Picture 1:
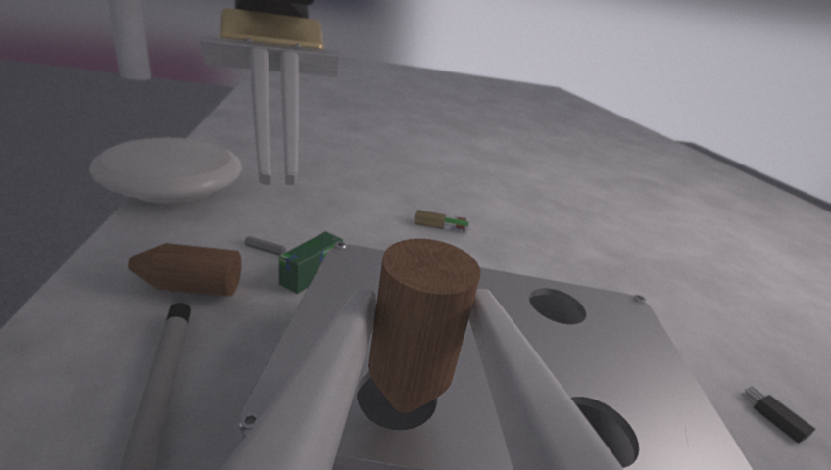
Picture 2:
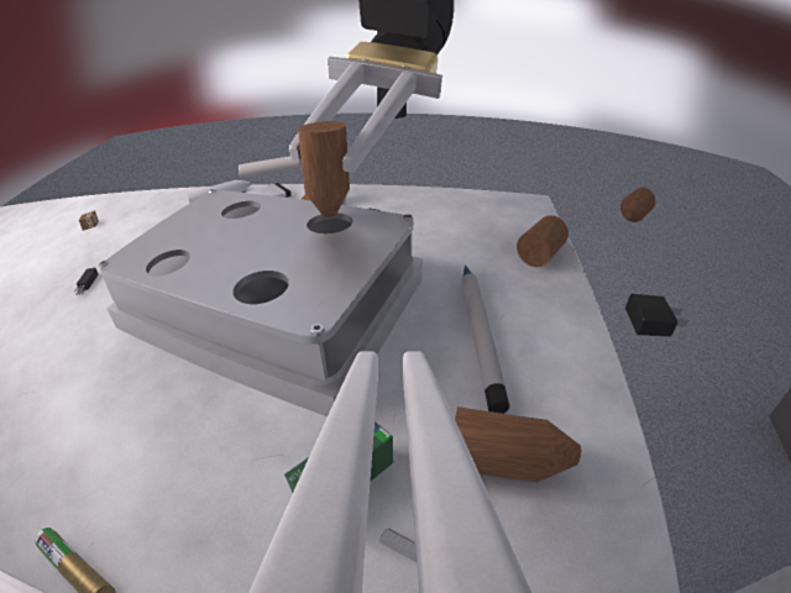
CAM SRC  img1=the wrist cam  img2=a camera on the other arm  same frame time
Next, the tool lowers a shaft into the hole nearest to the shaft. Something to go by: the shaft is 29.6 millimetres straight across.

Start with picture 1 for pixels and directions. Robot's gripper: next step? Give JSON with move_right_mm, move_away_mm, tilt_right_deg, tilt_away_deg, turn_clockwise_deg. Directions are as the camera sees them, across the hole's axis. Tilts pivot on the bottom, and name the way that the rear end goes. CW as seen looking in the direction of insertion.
{"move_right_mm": -3.1, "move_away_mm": 5.5, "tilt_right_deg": 0, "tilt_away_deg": 0, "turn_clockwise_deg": 0}
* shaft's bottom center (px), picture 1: (404, 401)
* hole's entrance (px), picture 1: (397, 394)
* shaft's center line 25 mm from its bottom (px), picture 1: (414, 351)
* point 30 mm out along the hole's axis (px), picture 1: (408, 335)
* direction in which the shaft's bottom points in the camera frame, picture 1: [-0.16, 0.86, 0.48]
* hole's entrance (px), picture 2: (329, 222)
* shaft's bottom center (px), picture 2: (329, 213)
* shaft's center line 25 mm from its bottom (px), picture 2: (326, 179)
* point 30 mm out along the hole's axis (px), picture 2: (325, 180)
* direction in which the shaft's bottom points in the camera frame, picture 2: [0.01, 0.79, 0.61]
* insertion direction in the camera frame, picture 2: [0.01, 0.79, 0.61]
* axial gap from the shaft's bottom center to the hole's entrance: 3.5 mm
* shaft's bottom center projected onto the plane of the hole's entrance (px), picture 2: (329, 218)
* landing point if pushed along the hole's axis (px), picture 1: (403, 407)
